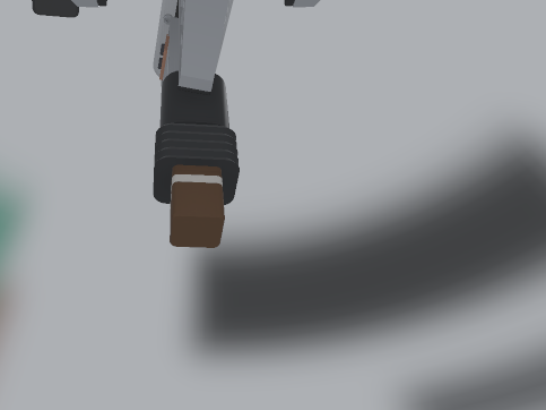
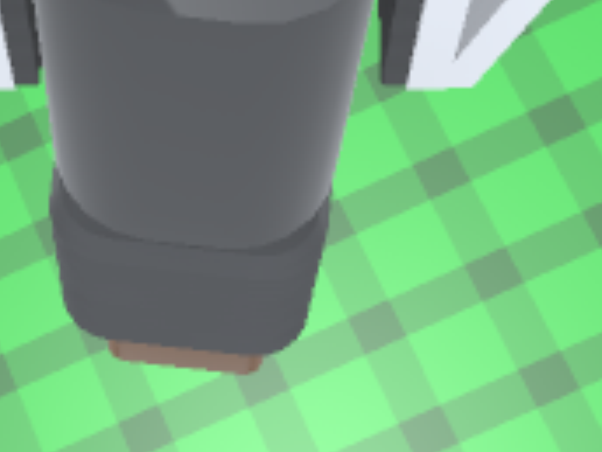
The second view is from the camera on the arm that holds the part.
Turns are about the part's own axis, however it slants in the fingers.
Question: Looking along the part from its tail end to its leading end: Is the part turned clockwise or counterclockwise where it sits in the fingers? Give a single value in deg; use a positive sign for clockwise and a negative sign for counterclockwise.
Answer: 6
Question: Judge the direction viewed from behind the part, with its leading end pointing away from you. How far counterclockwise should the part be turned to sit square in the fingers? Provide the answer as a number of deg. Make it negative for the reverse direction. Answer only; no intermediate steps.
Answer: 6
